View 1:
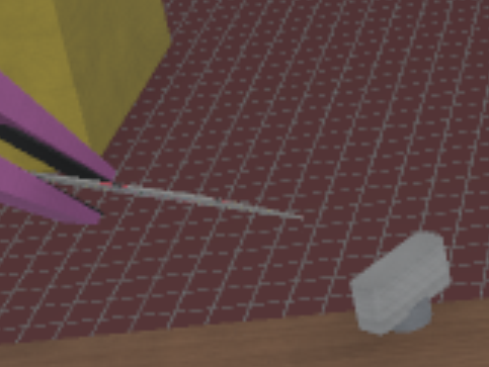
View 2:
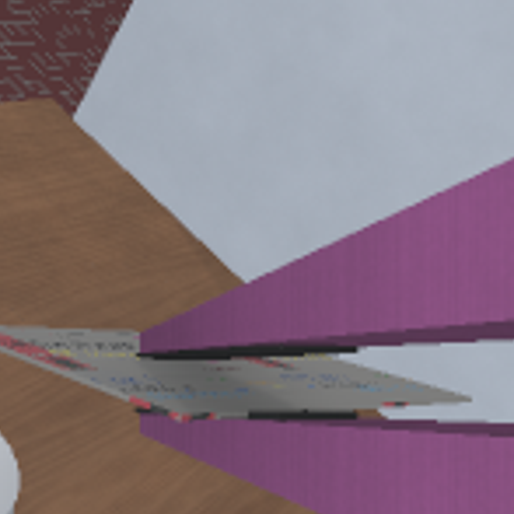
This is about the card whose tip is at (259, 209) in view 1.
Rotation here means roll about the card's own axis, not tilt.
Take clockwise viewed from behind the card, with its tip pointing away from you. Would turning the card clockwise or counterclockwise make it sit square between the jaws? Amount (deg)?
15 deg counterclockwise

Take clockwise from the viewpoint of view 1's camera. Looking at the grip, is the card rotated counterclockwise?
yes

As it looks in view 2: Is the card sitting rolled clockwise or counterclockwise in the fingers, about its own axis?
clockwise
